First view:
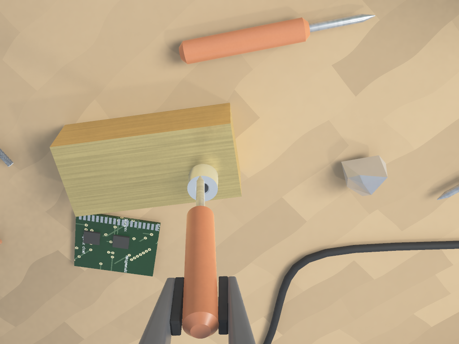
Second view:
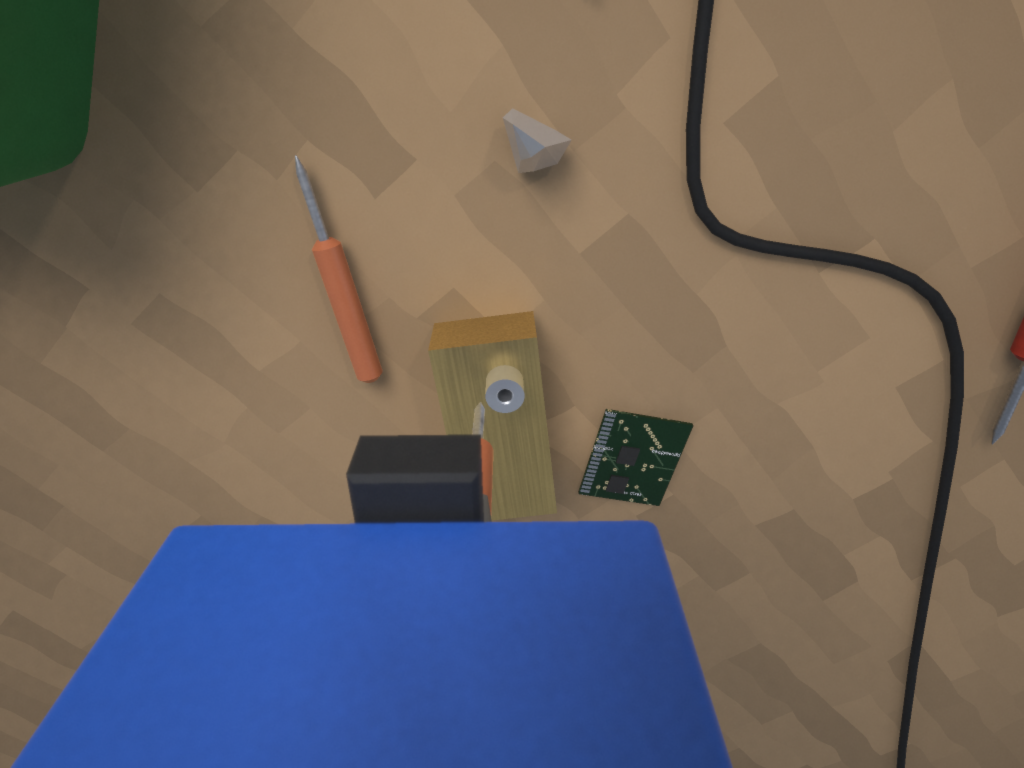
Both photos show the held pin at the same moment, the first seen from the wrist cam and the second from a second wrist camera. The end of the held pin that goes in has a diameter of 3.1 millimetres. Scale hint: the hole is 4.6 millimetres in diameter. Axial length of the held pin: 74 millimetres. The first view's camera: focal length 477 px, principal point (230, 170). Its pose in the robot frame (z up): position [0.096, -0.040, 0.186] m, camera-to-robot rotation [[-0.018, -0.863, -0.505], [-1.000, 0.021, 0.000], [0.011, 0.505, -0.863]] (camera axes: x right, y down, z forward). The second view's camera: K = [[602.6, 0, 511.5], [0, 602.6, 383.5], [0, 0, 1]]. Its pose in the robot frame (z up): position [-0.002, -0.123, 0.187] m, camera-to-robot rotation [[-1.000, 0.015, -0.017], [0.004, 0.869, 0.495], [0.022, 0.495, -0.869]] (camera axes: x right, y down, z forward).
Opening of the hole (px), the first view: (202, 188)
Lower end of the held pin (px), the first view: (200, 176)
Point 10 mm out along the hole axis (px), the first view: (201, 203)
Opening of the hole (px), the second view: (505, 396)
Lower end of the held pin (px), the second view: (480, 402)
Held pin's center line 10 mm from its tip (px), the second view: (479, 419)
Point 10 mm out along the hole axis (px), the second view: (505, 414)
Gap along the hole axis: 0.3 cm
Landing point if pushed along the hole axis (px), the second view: (480, 397)
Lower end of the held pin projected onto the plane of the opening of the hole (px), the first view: (200, 172)
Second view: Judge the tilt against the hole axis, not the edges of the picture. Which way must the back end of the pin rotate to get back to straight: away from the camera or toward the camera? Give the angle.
Away from the camera, 3°
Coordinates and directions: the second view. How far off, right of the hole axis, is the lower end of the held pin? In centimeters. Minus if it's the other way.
-0.7
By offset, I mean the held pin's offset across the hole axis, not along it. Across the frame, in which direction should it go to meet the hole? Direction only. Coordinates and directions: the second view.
right
